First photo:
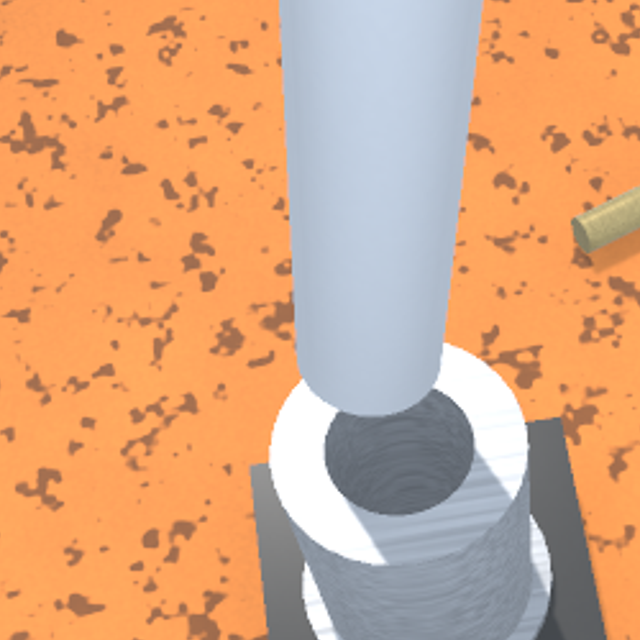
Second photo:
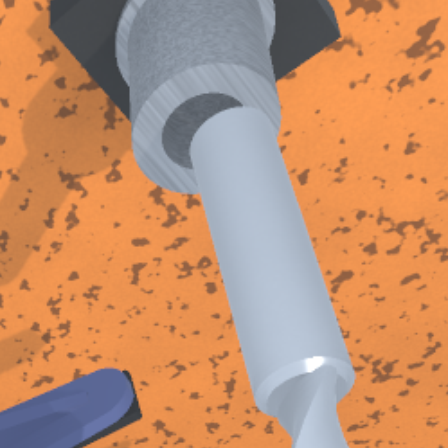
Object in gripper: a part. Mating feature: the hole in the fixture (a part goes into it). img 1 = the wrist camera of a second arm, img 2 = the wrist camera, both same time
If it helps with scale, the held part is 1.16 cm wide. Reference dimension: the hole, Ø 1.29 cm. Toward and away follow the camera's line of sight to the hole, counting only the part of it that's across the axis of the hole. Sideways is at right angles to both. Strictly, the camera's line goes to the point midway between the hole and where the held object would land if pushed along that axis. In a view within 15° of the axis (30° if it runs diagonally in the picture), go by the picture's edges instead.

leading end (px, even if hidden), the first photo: [369, 363]
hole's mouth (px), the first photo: [399, 447]
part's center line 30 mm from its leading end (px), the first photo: [378, 77]
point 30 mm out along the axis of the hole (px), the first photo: [350, 222]
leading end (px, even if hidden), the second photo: [229, 136]
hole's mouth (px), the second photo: [205, 132]
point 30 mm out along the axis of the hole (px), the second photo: [219, 257]
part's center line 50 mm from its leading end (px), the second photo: [308, 403]
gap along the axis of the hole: 7.0 mm
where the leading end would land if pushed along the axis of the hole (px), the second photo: [225, 110]
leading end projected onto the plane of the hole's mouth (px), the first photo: [379, 407]

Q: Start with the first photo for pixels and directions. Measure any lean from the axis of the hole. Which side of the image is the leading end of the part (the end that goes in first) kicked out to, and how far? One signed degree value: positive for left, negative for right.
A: 9°

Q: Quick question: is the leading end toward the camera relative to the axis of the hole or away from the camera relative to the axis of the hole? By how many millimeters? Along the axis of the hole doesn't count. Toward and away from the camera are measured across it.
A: away, 4.2 mm

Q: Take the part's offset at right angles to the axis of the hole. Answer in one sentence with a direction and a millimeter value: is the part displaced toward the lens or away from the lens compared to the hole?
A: It is displaced 4.2 mm away from the lens.

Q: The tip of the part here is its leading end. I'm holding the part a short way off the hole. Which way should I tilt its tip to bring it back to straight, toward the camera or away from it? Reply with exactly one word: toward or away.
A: away

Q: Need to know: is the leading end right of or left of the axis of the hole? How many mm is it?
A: left, 0.9 mm

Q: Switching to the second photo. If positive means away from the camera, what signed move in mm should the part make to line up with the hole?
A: +2.8 mm

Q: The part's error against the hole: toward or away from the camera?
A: Toward

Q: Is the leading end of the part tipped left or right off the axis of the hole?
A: left
